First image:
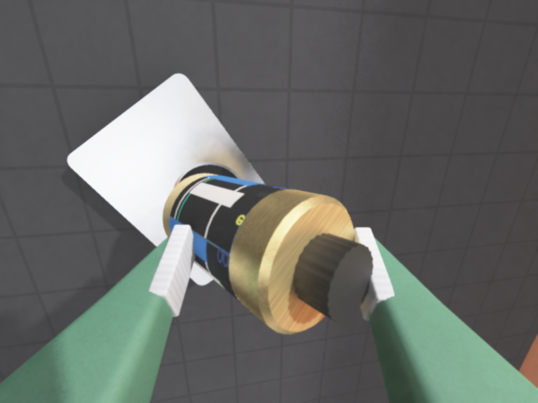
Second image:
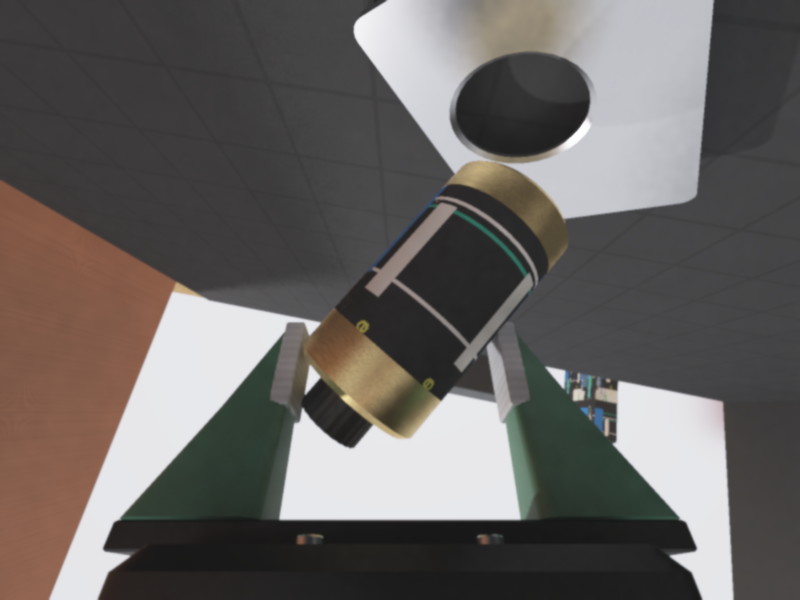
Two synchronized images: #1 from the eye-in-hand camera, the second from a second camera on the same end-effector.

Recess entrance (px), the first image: (210, 197)
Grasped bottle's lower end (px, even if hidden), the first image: (203, 213)
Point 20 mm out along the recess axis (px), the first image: (209, 208)
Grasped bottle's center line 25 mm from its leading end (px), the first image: (225, 224)
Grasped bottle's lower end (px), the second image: (511, 209)
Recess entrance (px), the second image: (518, 117)
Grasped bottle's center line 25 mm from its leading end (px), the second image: (466, 262)
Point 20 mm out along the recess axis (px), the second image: (512, 163)
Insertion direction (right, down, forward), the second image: [0.20, -0.94, 0.29]
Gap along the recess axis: 35.9 mm
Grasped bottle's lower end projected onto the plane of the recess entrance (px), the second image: (522, 125)
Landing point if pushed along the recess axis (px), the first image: (206, 193)

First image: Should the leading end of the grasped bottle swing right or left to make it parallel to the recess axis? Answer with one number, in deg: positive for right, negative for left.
+28

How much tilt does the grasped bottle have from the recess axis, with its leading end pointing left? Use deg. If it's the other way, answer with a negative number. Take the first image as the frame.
+28

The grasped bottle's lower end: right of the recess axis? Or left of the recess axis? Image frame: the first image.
Left

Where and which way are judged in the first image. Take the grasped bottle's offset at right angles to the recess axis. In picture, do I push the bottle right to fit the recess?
Yes

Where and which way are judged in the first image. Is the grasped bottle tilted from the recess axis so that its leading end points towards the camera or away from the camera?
Away

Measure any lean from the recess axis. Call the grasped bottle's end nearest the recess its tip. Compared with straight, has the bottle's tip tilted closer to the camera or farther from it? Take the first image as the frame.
Farther from the camera.

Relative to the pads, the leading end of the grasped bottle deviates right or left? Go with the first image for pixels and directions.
Left

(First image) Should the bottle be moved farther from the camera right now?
Yes

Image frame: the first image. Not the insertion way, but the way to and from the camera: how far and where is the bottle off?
2.9 mm too close to the camera
